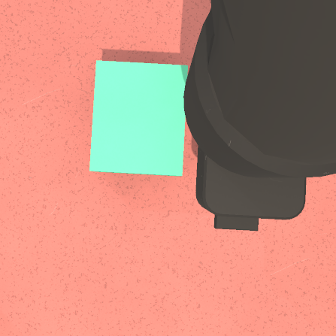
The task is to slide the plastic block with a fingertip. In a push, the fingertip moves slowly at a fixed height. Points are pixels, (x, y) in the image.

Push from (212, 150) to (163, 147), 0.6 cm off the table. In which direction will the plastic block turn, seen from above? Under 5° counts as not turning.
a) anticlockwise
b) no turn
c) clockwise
c
